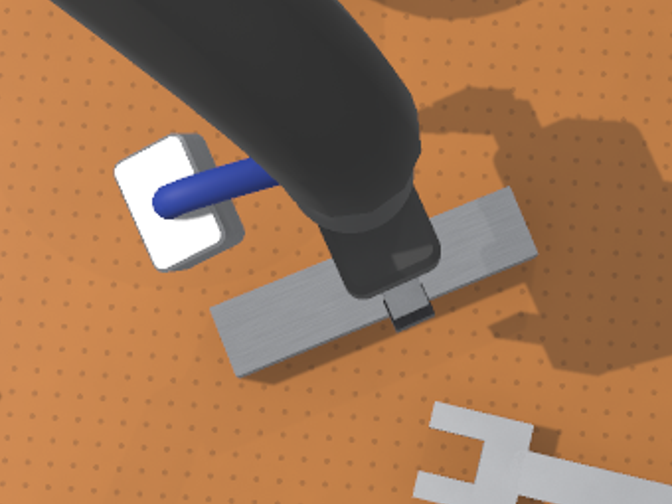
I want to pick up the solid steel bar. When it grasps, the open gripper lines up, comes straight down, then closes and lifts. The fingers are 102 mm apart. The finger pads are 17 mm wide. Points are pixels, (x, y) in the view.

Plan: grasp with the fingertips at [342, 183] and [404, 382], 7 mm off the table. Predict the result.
It's held firmly, and lifts cleanly.
